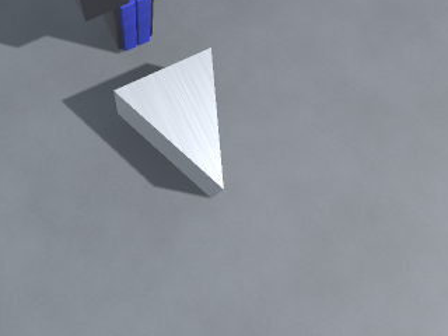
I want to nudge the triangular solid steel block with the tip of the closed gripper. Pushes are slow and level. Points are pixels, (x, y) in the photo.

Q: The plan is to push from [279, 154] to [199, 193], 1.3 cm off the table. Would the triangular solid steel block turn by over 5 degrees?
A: Yes
